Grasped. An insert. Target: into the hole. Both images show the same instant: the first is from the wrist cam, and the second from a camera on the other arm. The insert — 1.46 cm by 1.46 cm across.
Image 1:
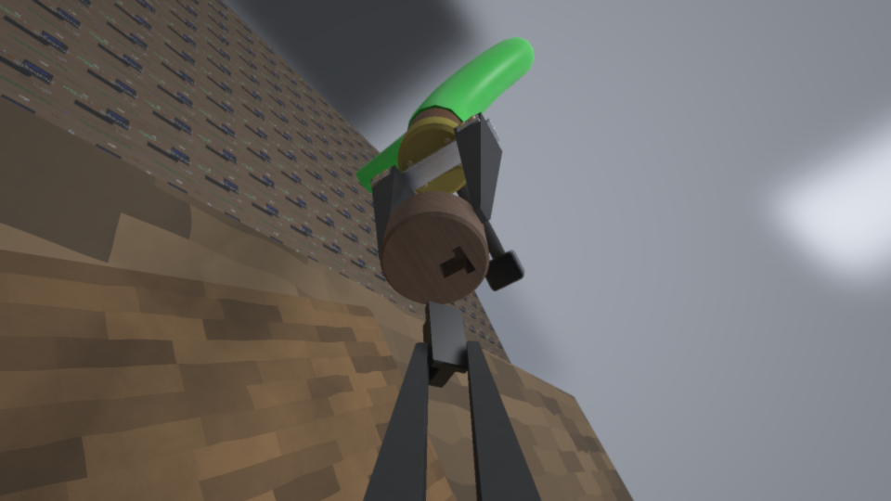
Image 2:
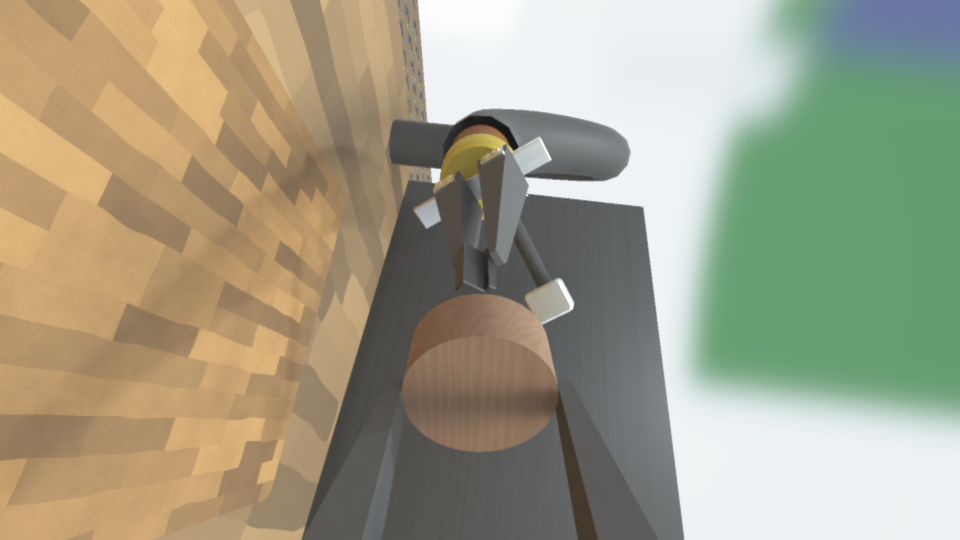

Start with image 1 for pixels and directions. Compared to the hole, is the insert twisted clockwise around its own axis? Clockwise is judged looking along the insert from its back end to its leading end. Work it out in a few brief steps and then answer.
Across its leading end, its midline runs from (422, 311) to (451, 319)
Matched to the hole, that would run from (428, 306) to (445, 324)
So it's rolled about 33° counterclockwise
Answer: no
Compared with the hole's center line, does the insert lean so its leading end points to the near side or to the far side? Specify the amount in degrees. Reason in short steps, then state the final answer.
Leading end at (437, 315)
20 mm back along its center line: (441, 355)
If it were straight, that would be at (436, 350)
The difference has a component of 5.9 px to the far side
At about 1.96 px/mm, that's 5.9 / 1.96 = 3.0 mm
Its back end leans asin(3.0 / 20) = 9° that way, so its leading end points to the near side
Answer: 9° to the near side
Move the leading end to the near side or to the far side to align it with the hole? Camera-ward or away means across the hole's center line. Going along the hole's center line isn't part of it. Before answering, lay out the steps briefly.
Leading end at (437, 315), hole at (453, 265)
Gap along the axis ≈ 29.1 mm
Pushed straight in, it lands at (437, 276)
Its miss has a component of 11.1 px to the far side
Scale that way ≈ 1.76 px/mm
Offset = 11.1 / 1.76 = 6.3 mm
Answer: near side
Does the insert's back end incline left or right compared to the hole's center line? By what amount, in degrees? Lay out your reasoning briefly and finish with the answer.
Leading end at (437, 315)
20 mm back along its center line: (441, 355)
If it were straight, that would be at (436, 350)
The difference has a component of 3.9 px right
At about 2.66 px/mm, that's 3.9 / 2.66 = 1.5 mm
Its back end leans asin(1.5 / 20) = 4° that way, so its leading end points left
Answer: 4° right
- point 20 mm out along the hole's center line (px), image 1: (455, 290)
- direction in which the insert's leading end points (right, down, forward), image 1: [-0.09, -0.62, 0.78]
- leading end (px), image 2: (473, 292)
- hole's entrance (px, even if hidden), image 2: (498, 336)
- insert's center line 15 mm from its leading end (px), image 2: (473, 271)
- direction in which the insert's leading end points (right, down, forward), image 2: [0.01, 0.62, -0.78]
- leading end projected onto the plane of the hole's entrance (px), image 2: (472, 333)
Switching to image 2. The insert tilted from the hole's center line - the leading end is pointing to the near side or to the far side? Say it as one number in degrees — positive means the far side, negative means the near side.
10
